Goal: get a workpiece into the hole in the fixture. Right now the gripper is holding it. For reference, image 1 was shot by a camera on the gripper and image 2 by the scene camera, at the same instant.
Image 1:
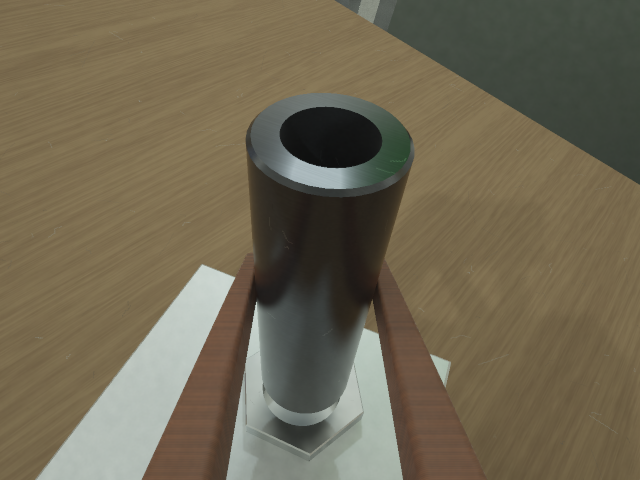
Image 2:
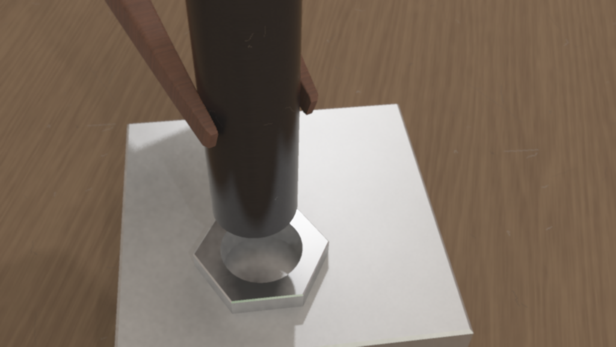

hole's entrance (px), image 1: (302, 385)
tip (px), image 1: (305, 369)
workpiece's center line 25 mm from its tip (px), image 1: (310, 324)
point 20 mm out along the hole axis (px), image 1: (305, 356)
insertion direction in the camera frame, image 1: [-0.06, 0.66, 0.75]
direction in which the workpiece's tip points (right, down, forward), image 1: [-0.06, 0.66, 0.75]
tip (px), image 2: (254, 203)
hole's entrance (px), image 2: (261, 247)
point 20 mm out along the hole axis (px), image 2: (260, 206)
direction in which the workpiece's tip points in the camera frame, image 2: [-0.03, 0.66, 0.75]
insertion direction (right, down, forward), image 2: [-0.03, 0.66, 0.75]
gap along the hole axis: 18 mm
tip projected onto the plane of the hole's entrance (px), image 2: (256, 240)
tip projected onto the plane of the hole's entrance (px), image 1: (302, 394)
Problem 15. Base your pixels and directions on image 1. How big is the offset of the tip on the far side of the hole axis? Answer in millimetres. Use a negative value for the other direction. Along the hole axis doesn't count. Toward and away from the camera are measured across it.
-3
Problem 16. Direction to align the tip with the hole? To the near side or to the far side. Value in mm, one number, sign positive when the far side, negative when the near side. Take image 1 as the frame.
3
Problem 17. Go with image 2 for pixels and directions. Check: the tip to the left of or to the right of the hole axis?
left
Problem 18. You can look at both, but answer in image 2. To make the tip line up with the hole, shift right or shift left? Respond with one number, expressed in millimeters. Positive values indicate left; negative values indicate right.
-1
